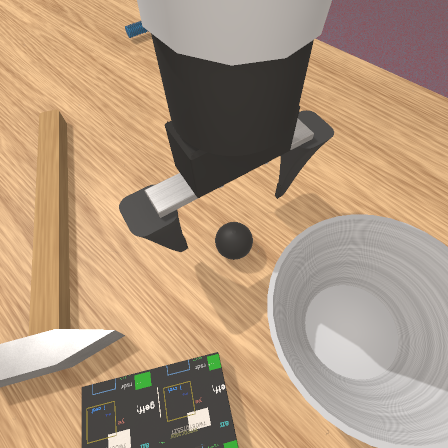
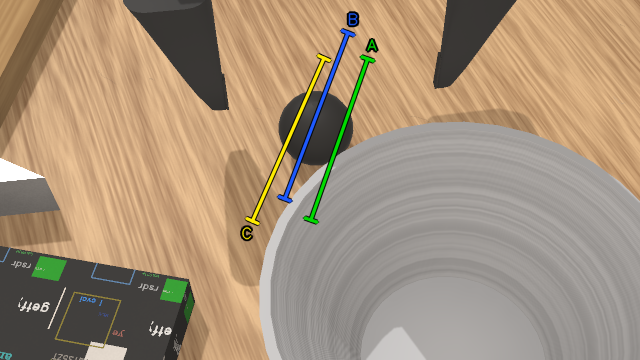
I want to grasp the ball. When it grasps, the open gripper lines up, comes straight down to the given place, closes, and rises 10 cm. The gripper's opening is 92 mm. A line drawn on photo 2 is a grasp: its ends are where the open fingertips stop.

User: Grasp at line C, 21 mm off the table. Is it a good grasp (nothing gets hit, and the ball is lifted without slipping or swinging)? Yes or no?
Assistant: No
